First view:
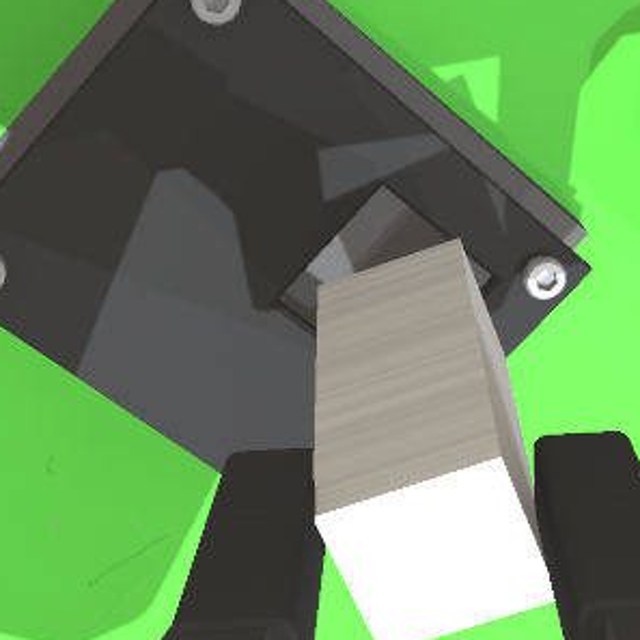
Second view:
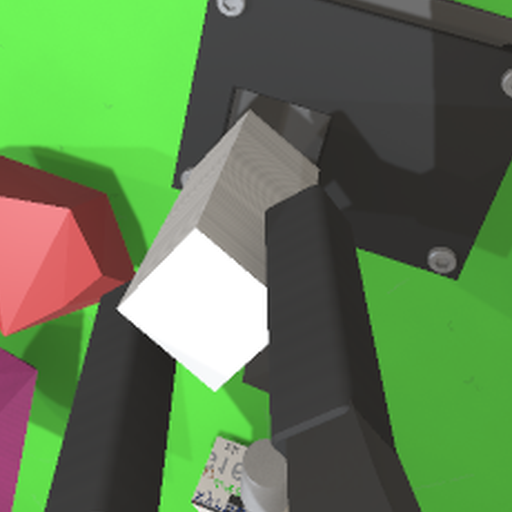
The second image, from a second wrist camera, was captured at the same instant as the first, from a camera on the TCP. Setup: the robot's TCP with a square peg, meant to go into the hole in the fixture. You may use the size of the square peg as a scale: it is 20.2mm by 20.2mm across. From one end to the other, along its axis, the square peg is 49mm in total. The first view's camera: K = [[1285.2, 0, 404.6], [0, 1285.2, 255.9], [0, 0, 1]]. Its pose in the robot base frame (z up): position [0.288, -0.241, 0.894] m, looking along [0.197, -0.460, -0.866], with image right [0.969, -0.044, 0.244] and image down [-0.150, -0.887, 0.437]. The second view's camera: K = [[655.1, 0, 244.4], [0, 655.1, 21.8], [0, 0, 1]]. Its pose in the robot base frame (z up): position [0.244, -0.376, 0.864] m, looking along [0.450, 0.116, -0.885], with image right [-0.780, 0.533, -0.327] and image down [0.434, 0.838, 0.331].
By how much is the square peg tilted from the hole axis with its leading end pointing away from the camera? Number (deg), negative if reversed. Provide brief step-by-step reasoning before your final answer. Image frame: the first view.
Leading end at (413, 322)
30 mm back along its center line: (427, 453)
If it were straight, that would be at (458, 432)
The difference has a component of 9.2 px away from the camera
At about 7.27 px/mm, that's 9.2 / 7.27 = 1.3 mm
Its rear end leans asin(1.3 / 30) = 2° that way, so its leading end points toward the camera
Answer: -2
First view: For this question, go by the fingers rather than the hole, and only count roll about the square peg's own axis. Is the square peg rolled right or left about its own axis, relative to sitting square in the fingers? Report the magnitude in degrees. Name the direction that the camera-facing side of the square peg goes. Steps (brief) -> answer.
Across its leading end, its midline runs from (344, 346) to (483, 299)
Square in the fingers, that would run from (340, 328) to (486, 317)
So it's rolled about 17° left
Answer: 17 degrees left
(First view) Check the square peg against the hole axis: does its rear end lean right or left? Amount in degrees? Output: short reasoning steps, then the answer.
Leading end at (413, 322)
30 mm back along its center line: (427, 453)
If it were straight, that would be at (458, 432)
The difference has a component of 36.9 px left
At about 8.57 px/mm, that's 36.9 / 8.57 = 4.3 mm
Its rear end leans asin(4.3 / 30) = 8° that way, so its leading end points right
Answer: 8 degrees left
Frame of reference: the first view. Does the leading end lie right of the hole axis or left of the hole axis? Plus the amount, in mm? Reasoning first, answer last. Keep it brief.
Leading end at (413, 322), hole at (387, 291)
Gap along the axis ≈ 10.1 mm
Pushed straight in, it lands at (401, 293)
Its miss has a component of 11.9 px right
Scale that way ≈ 6.91 px/mm
Offset = 11.9 / 6.91 = 1.7 mm
Answer: 1.7 mm right
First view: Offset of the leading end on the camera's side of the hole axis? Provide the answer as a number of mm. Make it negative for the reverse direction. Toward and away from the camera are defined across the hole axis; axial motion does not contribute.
-1.0
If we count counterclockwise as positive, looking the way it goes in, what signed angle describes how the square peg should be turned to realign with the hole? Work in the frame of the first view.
26°
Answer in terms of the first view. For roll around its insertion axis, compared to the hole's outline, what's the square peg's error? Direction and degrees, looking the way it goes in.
Clockwise 26°
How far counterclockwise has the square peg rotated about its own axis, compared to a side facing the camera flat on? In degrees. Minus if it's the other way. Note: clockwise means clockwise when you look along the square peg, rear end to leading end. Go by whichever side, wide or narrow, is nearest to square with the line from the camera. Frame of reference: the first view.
+14
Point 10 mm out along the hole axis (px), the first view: (399, 321)
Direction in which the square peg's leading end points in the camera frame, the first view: [-0.05, -0.46, 0.88]
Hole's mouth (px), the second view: (271, 143)
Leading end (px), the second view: (254, 169)
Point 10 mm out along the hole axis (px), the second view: (263, 167)
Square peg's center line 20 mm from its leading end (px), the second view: (238, 215)
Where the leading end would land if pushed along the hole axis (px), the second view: (264, 145)
